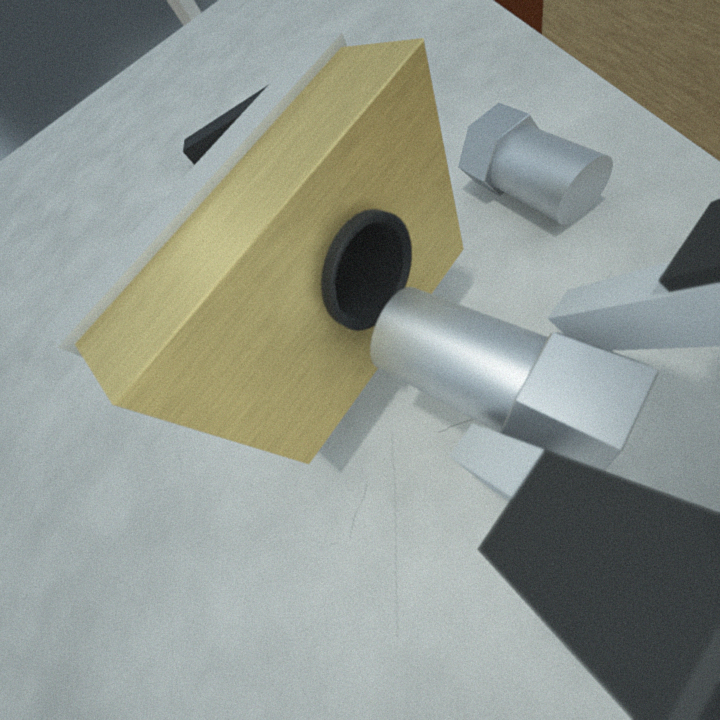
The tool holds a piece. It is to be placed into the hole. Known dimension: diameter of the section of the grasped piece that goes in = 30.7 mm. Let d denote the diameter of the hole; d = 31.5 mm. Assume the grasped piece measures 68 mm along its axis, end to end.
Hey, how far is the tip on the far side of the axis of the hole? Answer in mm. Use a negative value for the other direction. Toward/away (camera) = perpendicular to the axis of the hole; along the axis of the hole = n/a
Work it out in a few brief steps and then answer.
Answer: Tip at (397, 329), hole at (376, 276)
Gap along the axis ≈ 5.8 mm
Pushed straight in, it lands at (385, 323)
Its miss has a component of 27.1 px further from the camera
Scale that way ≈ 1.71 px/mm
Offset = 27.1 / 1.71 = 15.8 mm
So: 15.8
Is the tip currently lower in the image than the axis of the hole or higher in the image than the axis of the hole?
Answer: lower
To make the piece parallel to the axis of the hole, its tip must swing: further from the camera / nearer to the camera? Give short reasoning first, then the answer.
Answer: Tip at (397, 329)
50 mm back along its center line: (542, 394)
If it were straight, that would be at (538, 398)
The difference has a component of 2.0 px further from the camera
At about 0.48 px/mm, that's 2.0 / 0.48 = 4.2 mm
Its back end leans asin(4.2 / 50) = 5° that way, so its tip points nearer to the camera
So: further
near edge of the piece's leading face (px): (376, 322)
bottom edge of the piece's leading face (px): (380, 368)
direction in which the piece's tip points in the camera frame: [-0.78, -0.41, 0.47]
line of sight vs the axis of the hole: 52 deg
